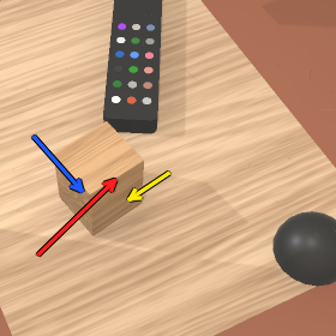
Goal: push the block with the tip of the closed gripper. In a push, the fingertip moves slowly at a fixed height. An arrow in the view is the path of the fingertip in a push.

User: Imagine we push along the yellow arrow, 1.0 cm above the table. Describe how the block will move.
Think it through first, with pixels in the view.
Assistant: The push goes from [168, 173] to [129, 199].
In the view, it goes mostly left.
The center of mass is at [99, 179]. Projected to the push's height, it's at [100, 192].
The push's line passes below the center of mass.
Pushing left, below the center of mass, turns it clockwise.
Answer: It slides, and turns clockwise by about 10° (seen from above).
